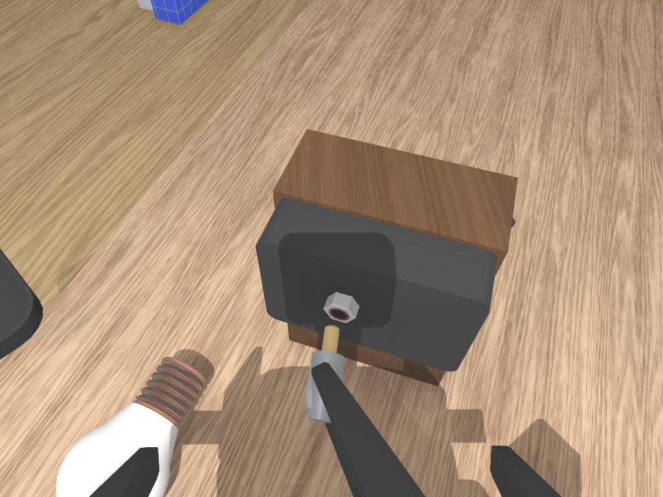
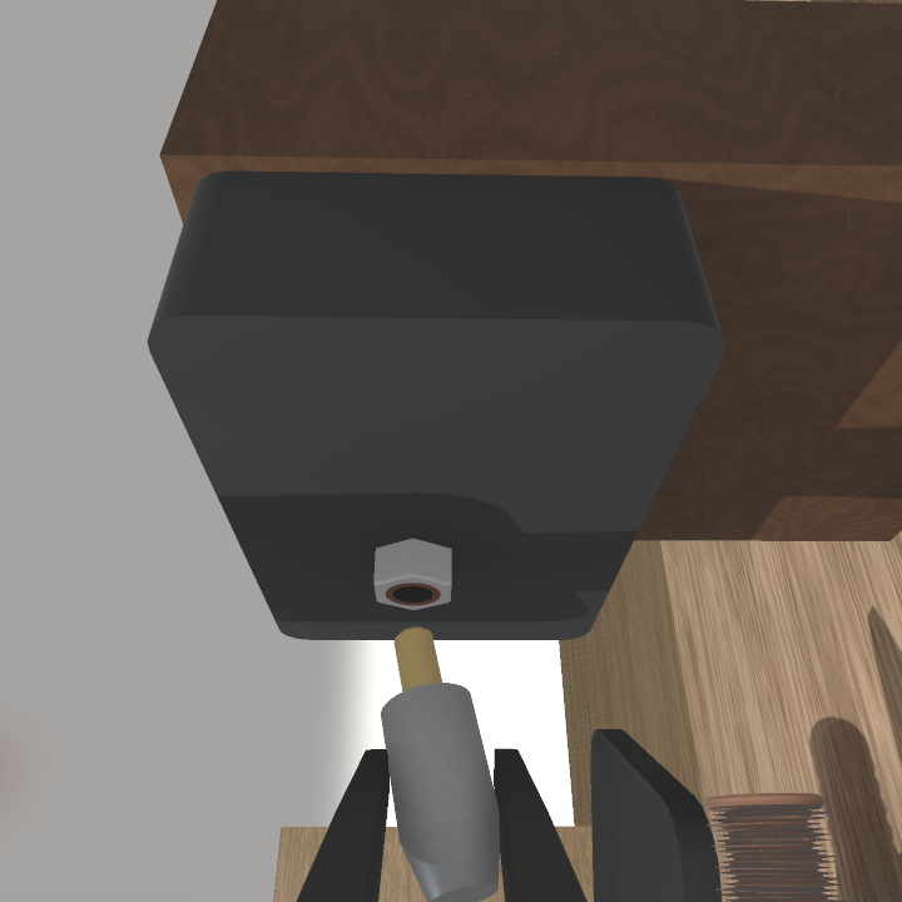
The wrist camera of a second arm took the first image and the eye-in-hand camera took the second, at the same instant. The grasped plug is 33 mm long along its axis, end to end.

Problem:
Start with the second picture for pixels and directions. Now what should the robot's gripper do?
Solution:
Swing the grasped plug's back end 11.0 deg left and 10.8 deg to the far side, pivoting on its leading end. Move the grasped plug 0.7 mm to the near side. Then push it straight in.

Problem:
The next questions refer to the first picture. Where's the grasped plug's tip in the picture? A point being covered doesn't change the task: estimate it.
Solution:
(332, 326)

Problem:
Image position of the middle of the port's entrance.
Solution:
(339, 314)

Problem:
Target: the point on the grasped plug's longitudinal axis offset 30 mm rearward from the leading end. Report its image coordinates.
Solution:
(320, 410)

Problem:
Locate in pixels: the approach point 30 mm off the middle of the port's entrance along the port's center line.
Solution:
(312, 387)

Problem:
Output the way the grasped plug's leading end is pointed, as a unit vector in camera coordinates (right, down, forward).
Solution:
[0.13, -0.89, 0.43]

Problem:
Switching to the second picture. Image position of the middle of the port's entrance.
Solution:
(413, 594)

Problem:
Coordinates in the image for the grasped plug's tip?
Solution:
(412, 634)

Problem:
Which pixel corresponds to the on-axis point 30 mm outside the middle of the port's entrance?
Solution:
(407, 824)

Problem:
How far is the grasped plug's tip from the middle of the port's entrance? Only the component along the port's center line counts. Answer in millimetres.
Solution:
5.7 mm

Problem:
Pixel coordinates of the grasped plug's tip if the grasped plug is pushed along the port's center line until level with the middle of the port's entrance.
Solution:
(413, 596)

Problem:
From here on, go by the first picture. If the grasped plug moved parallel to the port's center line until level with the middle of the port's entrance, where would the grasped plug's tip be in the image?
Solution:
(337, 313)
